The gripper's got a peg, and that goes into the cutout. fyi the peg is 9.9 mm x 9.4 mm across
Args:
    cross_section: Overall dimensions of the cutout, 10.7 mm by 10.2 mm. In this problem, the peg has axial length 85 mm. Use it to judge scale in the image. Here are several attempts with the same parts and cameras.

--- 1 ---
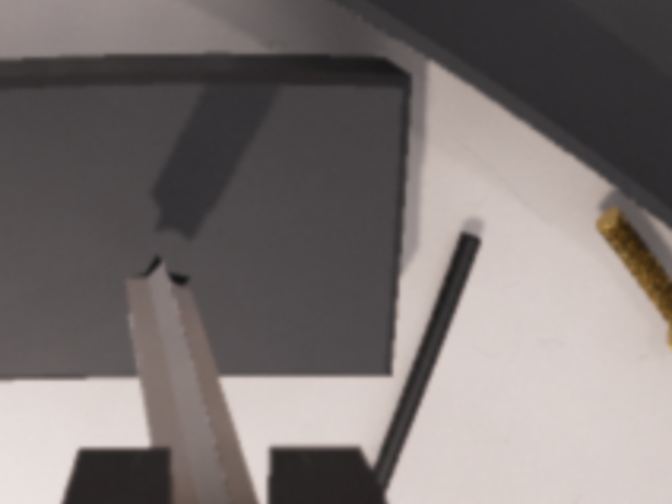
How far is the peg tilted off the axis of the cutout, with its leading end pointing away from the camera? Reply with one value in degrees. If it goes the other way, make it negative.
1
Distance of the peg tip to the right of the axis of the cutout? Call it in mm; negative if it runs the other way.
-0.4
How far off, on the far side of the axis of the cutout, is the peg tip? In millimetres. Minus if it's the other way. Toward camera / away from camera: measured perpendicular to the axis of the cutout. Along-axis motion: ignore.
-3.3
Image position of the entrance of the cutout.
[157, 287]

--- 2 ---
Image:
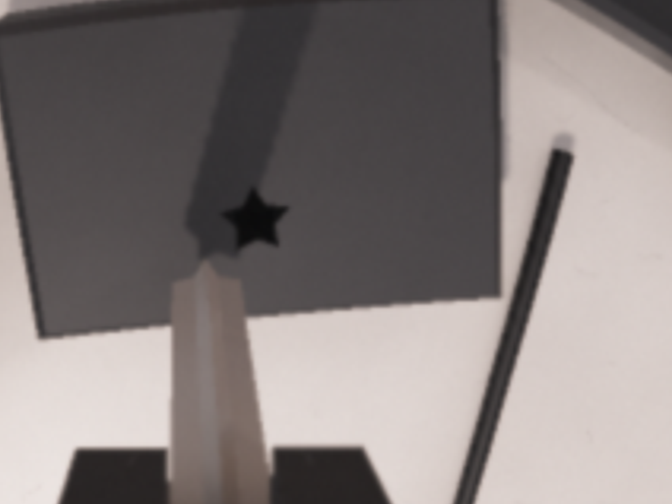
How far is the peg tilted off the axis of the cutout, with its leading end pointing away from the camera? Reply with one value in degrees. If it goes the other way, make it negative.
0
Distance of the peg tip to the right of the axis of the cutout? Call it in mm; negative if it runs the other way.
-9.0
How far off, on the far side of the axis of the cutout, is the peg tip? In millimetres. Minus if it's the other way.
6.9
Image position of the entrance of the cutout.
[255, 221]

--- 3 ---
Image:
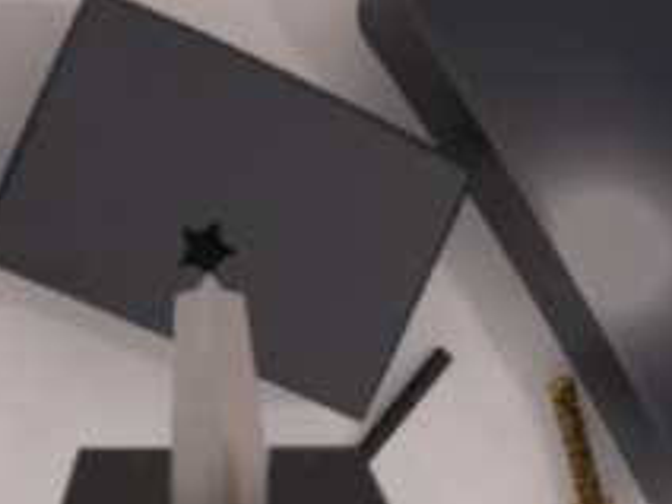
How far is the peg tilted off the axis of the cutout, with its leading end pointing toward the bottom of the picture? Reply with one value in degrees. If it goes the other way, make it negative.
-13
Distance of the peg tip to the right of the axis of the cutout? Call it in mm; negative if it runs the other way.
-3.1
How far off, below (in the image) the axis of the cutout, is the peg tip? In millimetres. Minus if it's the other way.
7.2
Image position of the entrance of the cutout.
[205, 249]

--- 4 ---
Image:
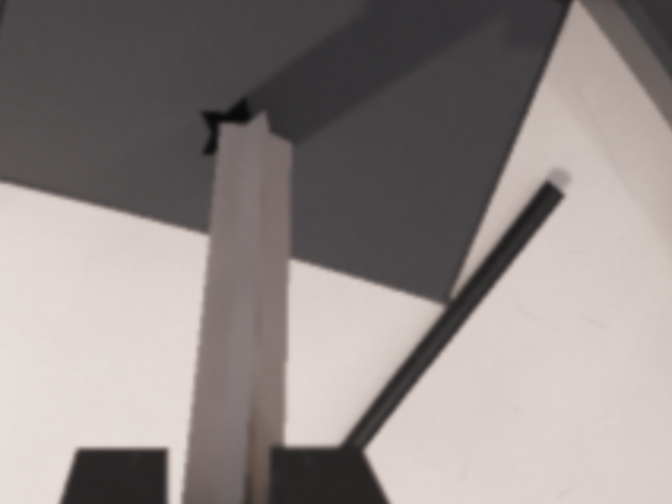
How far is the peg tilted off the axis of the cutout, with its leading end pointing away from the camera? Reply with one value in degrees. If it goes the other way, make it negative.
-15
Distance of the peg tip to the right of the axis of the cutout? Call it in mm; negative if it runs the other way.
2.4
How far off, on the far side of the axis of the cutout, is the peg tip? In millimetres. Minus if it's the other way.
1.0
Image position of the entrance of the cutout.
[233, 132]

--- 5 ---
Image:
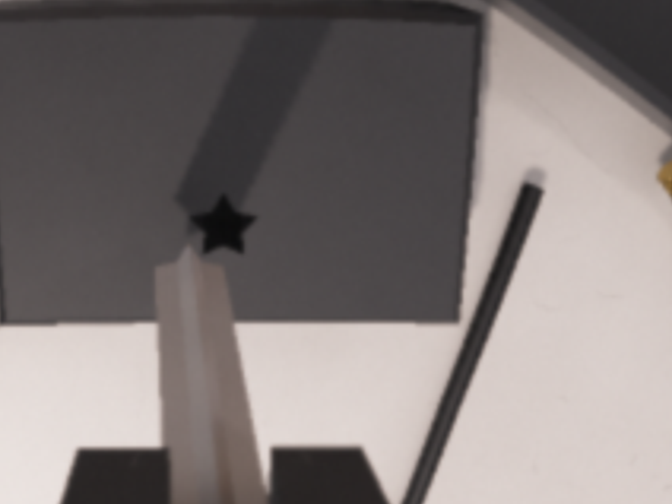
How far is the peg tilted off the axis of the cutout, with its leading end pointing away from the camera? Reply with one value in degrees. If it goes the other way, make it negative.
-2
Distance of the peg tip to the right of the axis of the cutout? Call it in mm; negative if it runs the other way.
-6.0
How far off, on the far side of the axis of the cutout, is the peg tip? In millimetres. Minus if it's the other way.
3.9
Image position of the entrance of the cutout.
[223, 227]

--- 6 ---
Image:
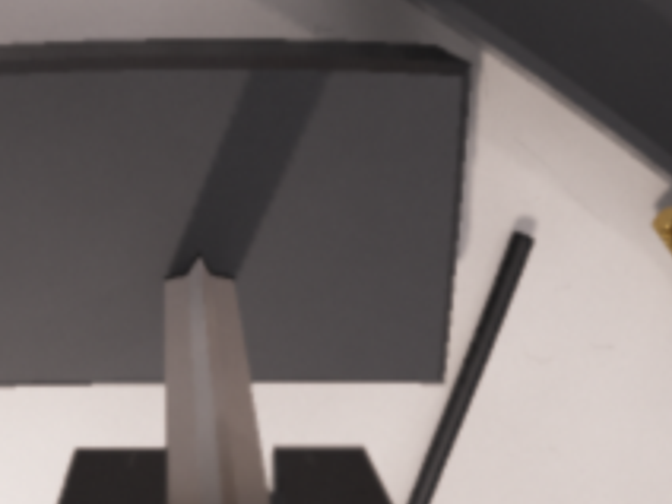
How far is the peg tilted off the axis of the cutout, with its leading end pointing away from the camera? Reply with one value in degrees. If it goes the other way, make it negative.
0
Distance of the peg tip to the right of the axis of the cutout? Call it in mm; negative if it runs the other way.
0.0
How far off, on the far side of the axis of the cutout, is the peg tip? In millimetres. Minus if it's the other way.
0.0
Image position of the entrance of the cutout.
[198, 287]

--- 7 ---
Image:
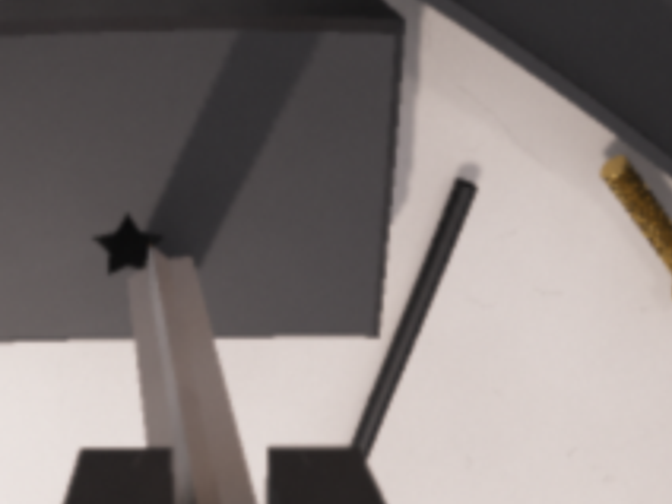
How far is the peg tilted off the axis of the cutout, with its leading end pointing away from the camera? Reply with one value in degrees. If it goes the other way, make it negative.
4
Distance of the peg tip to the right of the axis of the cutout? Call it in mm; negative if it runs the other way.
5.0
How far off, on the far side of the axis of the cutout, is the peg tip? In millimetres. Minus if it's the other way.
3.2
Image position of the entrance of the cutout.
[128, 247]

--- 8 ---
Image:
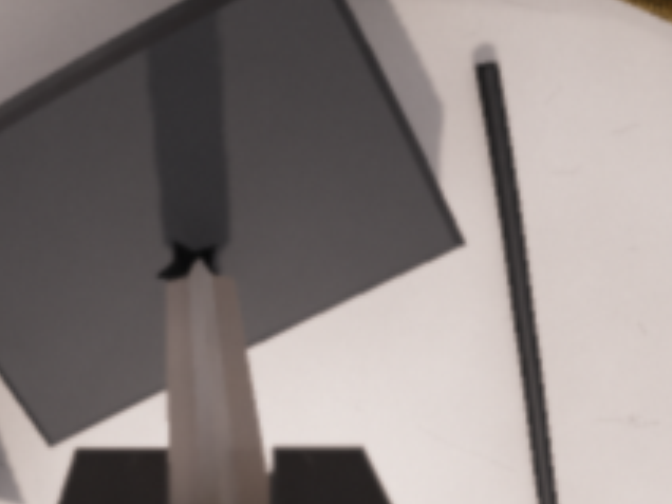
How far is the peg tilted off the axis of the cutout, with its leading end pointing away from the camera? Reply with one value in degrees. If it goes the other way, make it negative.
1
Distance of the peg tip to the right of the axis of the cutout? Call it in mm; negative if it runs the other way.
1.5
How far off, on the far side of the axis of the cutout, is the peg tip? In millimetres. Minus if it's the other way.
1.3
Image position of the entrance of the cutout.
[191, 269]
